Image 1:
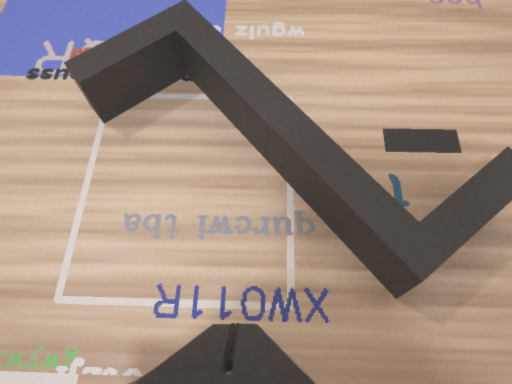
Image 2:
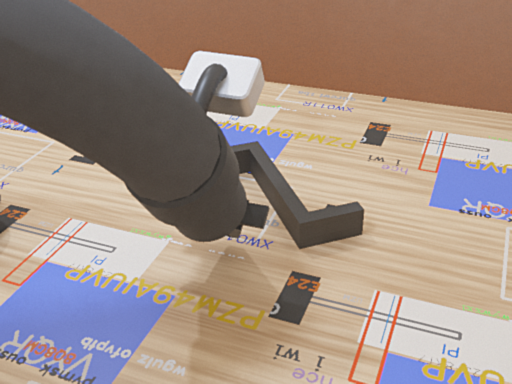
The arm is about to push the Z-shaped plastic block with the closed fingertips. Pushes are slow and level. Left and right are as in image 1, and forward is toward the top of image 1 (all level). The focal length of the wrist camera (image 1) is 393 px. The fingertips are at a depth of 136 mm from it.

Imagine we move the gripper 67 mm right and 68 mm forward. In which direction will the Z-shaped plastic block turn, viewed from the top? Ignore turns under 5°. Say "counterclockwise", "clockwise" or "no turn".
counterclockwise
